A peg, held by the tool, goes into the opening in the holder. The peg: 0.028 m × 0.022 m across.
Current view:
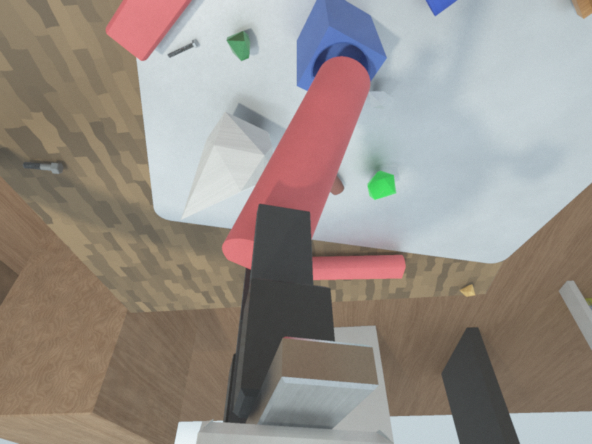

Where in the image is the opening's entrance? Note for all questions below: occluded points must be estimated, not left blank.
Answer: [340, 72]

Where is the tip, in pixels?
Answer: [343, 82]

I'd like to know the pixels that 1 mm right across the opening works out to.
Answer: 1.9

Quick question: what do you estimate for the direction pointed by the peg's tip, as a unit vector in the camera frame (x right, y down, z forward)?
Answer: [0.34, -0.77, 0.55]

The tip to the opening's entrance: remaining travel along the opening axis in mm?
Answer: 13.4 mm

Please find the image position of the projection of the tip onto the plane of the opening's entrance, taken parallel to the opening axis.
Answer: [341, 70]

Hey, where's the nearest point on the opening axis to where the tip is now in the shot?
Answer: [342, 84]

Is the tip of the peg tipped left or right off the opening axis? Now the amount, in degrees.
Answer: Right, 20.5°

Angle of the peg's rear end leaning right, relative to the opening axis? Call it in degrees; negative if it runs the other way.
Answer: -20.5

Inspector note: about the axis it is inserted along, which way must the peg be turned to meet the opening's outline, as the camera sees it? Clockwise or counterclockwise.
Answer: clockwise

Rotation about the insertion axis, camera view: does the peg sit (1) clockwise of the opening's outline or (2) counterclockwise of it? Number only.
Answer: 2
